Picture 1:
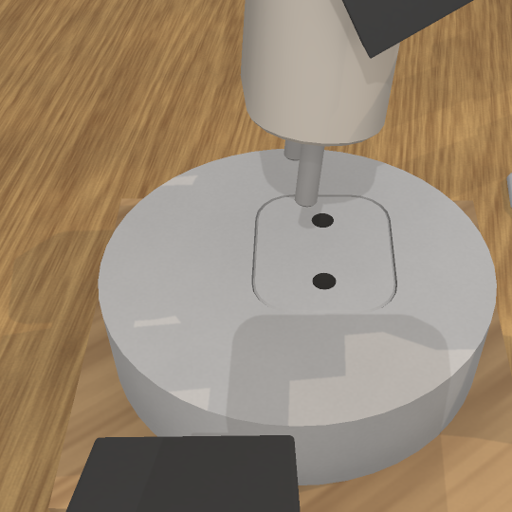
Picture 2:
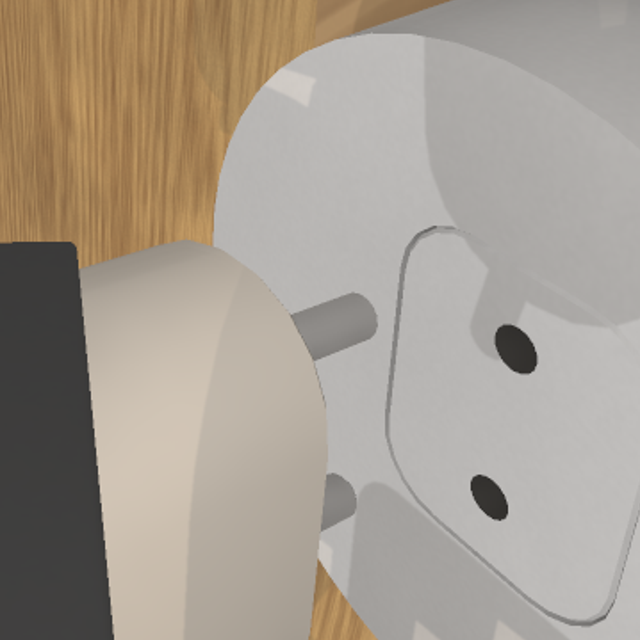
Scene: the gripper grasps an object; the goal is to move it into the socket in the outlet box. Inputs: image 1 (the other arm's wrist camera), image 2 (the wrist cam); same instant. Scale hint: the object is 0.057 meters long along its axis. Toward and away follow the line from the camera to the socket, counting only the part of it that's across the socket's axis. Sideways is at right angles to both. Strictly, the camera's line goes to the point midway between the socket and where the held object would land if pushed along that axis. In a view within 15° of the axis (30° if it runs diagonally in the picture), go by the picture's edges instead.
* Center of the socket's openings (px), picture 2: (501, 426)
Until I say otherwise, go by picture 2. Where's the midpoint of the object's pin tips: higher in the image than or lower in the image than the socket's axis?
Higher
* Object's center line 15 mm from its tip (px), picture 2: (229, 460)
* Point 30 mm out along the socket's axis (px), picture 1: (330, 125)
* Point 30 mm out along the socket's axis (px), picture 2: (244, 560)
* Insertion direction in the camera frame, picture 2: [0.88, -0.32, 0.36]
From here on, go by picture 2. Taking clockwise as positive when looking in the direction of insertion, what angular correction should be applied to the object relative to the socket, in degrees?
6.7°
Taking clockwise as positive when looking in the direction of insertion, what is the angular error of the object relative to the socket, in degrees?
-6.7°
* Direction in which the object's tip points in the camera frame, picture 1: [-0.08, 0.75, 0.66]
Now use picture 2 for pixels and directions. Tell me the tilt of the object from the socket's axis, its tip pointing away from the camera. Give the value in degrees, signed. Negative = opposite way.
+10.7
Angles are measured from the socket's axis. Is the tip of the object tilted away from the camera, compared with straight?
Yes
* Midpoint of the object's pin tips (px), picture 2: (352, 407)
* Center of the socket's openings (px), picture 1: (323, 249)
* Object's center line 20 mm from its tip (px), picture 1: (311, 80)
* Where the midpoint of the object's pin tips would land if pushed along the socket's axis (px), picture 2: (466, 352)
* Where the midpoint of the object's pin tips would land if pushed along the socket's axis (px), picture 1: (298, 232)
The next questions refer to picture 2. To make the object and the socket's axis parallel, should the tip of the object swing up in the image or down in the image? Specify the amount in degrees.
1.2 degrees up
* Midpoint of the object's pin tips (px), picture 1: (299, 178)
